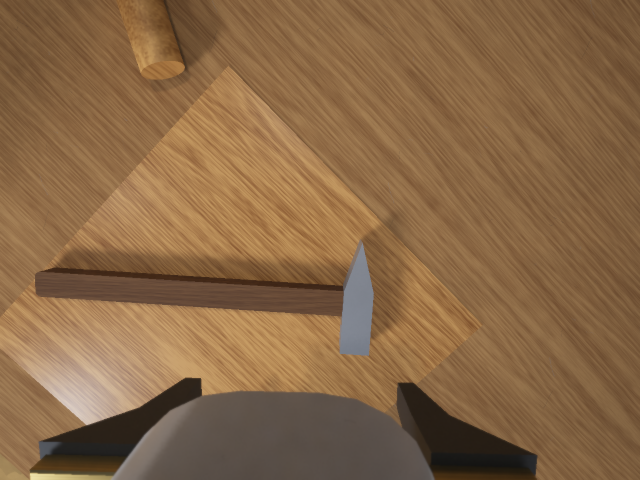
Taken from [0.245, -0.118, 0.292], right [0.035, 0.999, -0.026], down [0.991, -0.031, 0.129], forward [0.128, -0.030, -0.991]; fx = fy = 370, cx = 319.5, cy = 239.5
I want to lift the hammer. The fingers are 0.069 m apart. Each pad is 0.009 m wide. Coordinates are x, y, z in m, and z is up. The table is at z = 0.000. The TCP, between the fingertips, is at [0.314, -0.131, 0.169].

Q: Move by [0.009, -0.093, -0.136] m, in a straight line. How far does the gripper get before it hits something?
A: All the way
